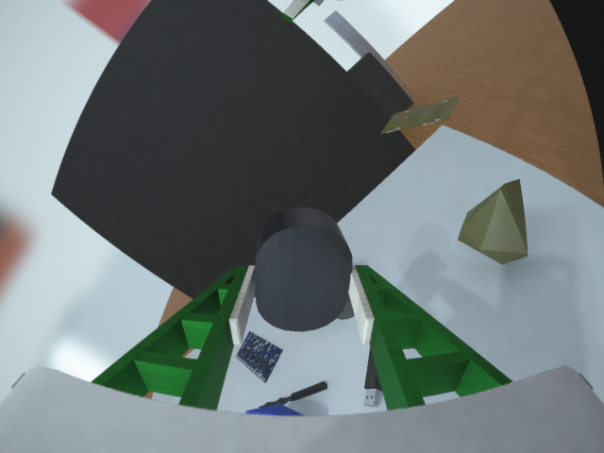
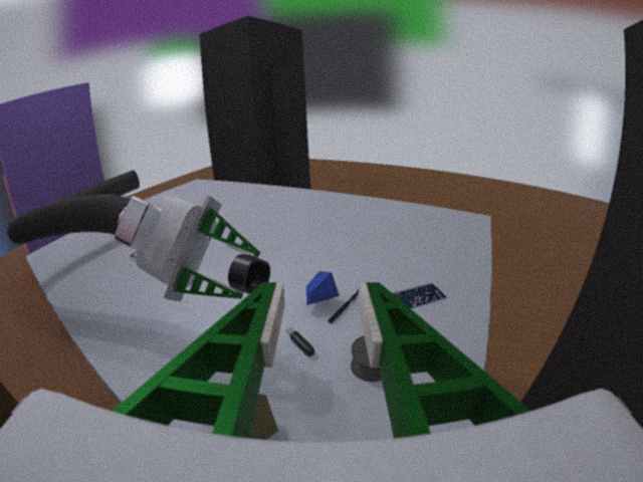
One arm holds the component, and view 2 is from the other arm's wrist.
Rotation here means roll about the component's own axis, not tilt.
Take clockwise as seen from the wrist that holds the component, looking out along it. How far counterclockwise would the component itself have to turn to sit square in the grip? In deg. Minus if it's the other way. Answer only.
3

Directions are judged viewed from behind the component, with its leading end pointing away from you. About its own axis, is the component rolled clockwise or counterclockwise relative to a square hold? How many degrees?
clockwise, 3°

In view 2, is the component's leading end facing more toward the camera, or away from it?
toward
